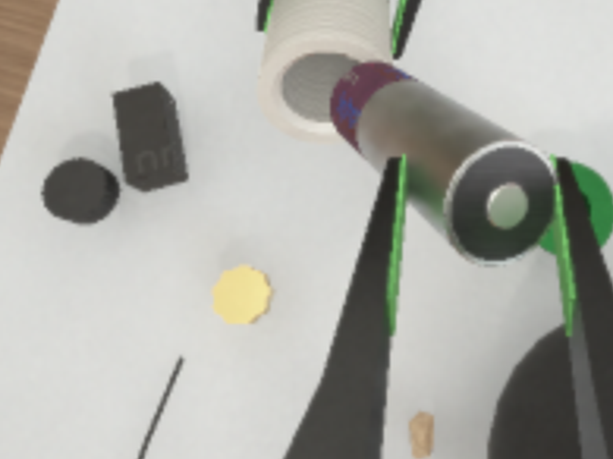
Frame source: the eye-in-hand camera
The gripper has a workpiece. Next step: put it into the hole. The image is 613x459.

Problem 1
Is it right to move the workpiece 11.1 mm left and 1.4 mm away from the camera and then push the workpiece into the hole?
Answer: No. Tilt the workpiece's back end 16 degrees left and 27 degrees away from the camera, pivoting on its tip. Then make that move, and push it straight in.
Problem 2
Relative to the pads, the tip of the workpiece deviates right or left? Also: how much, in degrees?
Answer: left, 25 degrees
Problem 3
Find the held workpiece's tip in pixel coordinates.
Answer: [371, 103]
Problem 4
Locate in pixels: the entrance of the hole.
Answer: [326, 93]
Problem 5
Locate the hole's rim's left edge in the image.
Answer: [280, 93]
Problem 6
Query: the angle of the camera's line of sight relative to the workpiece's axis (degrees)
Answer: 23 degrees
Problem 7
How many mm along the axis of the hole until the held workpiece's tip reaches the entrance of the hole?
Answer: 5.3 mm
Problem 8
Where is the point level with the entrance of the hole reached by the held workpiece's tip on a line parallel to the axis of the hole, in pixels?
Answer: [371, 89]
